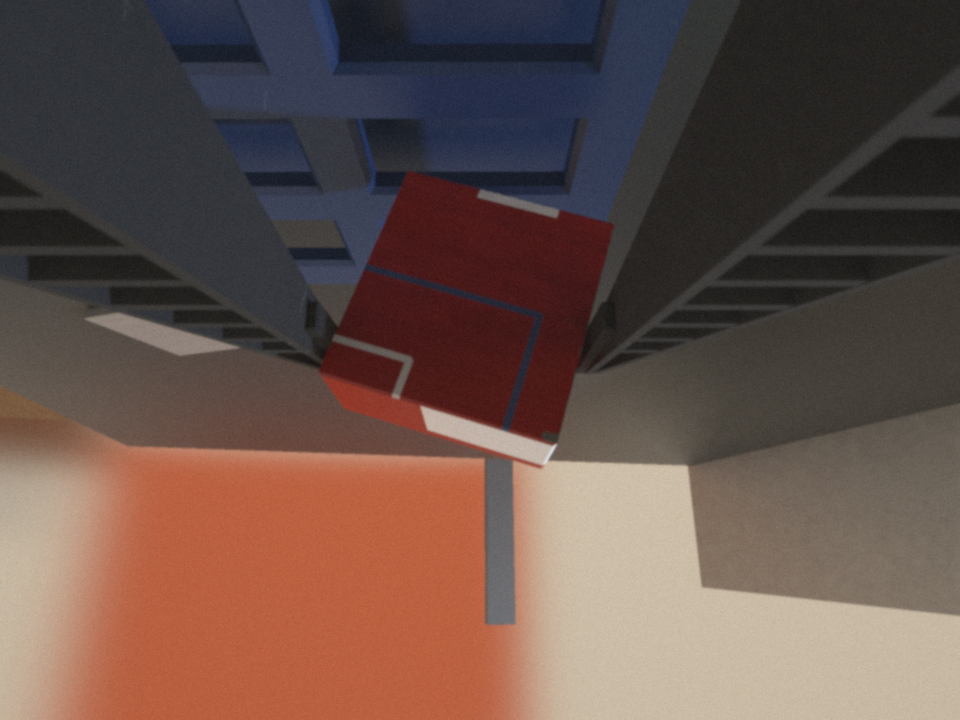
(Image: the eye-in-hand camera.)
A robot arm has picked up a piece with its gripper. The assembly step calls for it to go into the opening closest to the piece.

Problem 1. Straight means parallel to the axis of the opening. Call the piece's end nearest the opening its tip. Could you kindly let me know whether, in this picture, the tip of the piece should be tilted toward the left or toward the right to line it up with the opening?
The tip should be tilted toward the left.
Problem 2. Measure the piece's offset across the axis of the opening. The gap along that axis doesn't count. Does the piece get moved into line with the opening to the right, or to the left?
left
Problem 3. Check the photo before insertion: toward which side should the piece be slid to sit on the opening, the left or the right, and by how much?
The left, 9 mm
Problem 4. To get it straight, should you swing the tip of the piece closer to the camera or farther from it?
closer
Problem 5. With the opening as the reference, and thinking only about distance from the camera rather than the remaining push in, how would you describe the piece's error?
Further from the camera than the target
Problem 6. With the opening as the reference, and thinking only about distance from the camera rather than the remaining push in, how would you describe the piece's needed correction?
Closer to the camera
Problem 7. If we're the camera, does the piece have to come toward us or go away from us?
toward us
